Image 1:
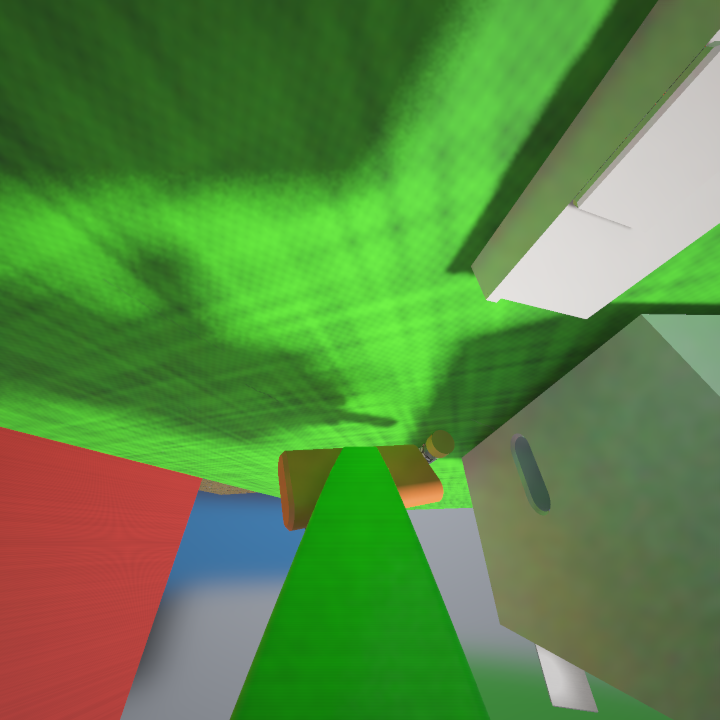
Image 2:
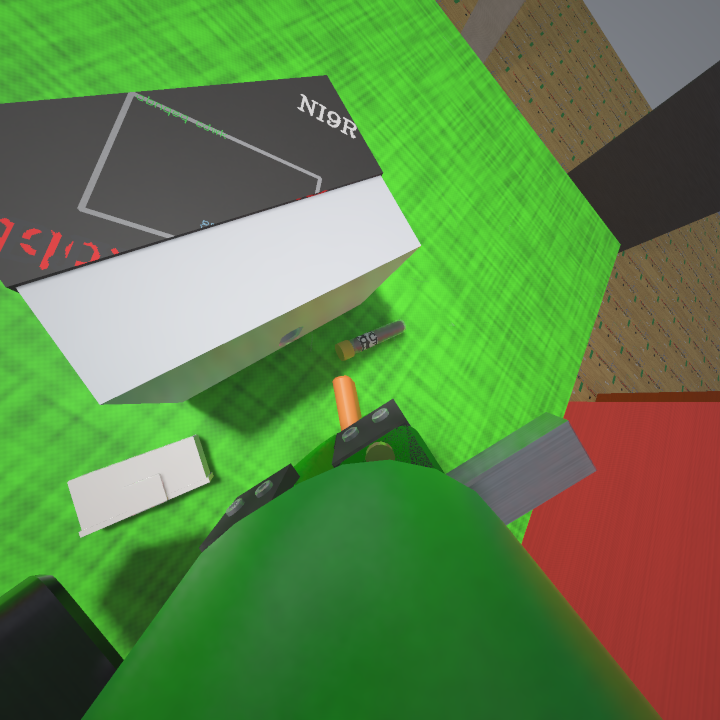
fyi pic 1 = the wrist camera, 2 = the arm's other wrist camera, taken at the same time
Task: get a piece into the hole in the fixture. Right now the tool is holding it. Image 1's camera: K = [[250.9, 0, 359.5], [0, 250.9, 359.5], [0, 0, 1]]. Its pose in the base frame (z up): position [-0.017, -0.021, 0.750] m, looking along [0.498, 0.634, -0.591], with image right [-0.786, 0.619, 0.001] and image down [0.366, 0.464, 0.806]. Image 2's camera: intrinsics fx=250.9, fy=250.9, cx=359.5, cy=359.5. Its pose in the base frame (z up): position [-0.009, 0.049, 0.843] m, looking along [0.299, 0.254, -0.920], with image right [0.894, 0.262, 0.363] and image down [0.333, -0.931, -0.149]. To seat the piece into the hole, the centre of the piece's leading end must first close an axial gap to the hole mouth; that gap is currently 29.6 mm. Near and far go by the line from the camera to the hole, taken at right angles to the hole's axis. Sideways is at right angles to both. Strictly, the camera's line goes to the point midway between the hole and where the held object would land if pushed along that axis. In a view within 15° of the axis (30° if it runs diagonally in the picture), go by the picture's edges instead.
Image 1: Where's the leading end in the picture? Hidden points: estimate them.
(425, 470)

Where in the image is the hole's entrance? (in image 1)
(528, 471)

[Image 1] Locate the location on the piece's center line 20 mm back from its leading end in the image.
(377, 476)

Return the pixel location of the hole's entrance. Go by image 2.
(290, 336)

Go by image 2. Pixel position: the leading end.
(343, 380)

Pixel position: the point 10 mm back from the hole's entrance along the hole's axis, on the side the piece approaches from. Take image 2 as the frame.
(302, 356)

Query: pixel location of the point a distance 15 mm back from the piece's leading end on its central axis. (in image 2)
(349, 411)

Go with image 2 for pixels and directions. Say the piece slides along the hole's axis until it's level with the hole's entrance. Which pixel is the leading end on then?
(310, 327)

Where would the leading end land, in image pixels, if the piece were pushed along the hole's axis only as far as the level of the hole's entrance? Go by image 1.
(508, 471)

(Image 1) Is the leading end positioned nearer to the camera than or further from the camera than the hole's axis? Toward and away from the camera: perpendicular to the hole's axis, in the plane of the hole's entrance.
further

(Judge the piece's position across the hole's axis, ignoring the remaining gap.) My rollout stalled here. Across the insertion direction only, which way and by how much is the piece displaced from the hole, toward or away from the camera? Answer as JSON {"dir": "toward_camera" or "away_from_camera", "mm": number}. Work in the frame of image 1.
{"dir": "away_from_camera", "mm": 11.3}

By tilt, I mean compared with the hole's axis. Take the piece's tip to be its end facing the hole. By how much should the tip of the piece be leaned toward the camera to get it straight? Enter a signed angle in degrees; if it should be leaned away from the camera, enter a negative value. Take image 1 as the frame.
28°

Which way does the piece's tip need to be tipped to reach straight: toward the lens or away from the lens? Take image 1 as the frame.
Toward the lens, by 28°.

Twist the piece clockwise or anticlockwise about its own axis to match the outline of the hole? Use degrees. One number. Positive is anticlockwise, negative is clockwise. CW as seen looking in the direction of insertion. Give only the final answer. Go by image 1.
-25
